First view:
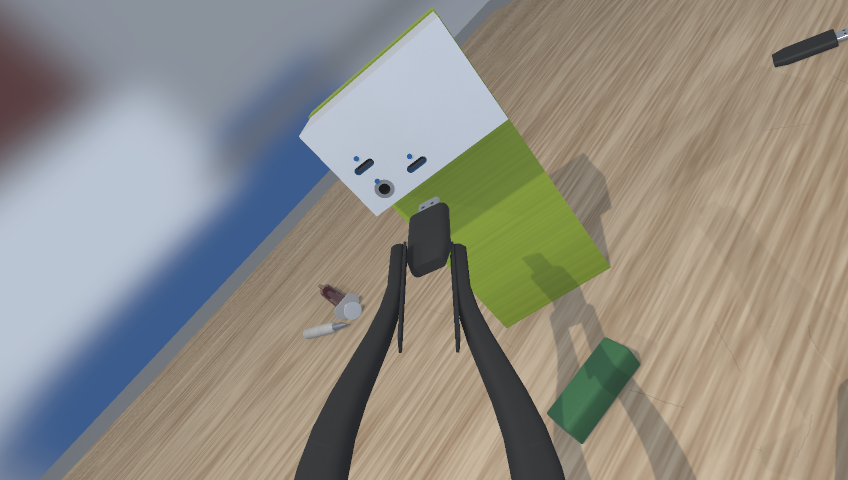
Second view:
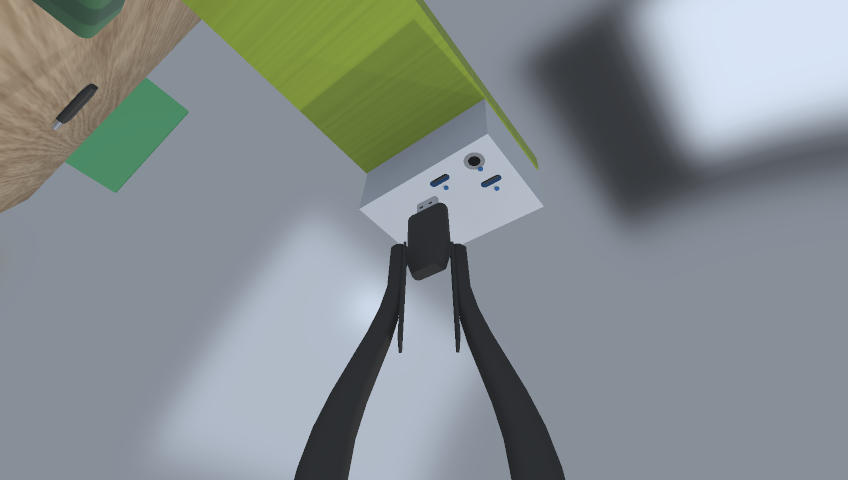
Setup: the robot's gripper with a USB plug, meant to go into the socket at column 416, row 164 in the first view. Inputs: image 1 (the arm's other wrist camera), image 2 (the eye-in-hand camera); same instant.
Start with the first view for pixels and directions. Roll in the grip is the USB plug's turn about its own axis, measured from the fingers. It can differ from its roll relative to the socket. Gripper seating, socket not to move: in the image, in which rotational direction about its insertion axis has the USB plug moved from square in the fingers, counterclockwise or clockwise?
Counterclockwise
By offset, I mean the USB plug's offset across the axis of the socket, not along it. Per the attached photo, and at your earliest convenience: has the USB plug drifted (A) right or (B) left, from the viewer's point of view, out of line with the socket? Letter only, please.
A
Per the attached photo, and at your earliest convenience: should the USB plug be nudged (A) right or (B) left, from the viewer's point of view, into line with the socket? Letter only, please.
B
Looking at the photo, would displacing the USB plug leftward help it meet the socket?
Yes
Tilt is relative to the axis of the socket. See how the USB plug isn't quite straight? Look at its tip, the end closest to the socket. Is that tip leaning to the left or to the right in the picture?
Right
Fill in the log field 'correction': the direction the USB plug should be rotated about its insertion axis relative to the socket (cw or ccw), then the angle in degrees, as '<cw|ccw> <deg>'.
ccw 7
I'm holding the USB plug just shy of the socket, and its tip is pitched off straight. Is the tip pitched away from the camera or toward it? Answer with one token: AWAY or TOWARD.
TOWARD
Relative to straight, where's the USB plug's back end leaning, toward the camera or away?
It's leaning away from the camera.
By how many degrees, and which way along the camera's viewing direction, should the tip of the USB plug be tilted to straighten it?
6° away from the camera
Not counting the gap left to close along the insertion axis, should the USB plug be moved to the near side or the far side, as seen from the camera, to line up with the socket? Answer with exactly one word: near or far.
near
